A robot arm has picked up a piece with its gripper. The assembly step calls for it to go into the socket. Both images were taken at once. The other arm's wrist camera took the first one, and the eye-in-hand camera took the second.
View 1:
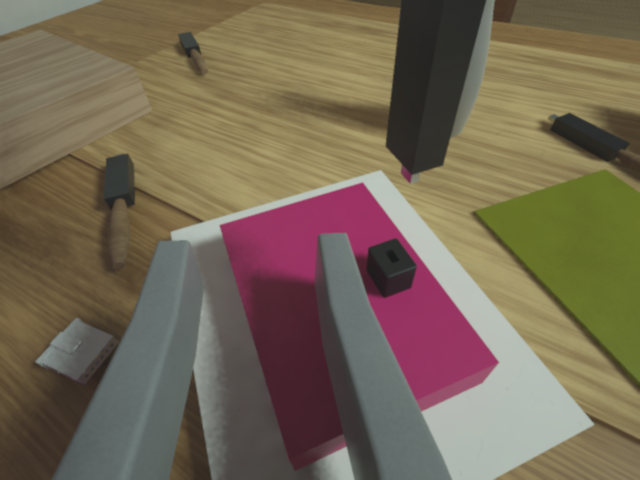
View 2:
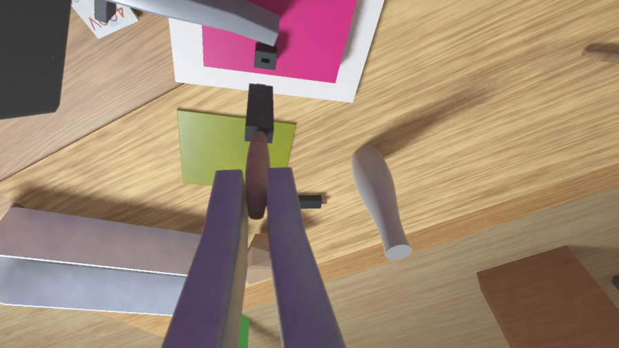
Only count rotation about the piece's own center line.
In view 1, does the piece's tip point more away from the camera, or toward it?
Away
